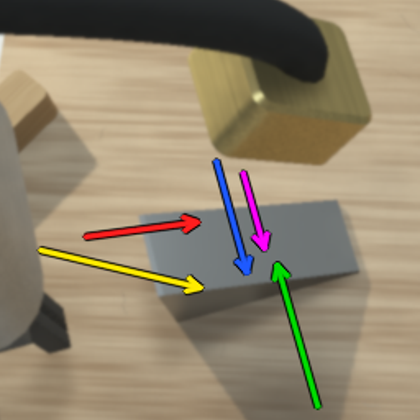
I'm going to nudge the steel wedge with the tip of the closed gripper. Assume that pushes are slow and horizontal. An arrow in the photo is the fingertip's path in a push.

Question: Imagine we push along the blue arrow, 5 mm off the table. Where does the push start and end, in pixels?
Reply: From (216, 161) to (246, 272)

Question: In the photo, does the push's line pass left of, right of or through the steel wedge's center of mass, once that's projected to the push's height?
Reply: Right of it

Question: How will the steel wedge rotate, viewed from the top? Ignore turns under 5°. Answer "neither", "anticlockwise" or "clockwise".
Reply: clockwise
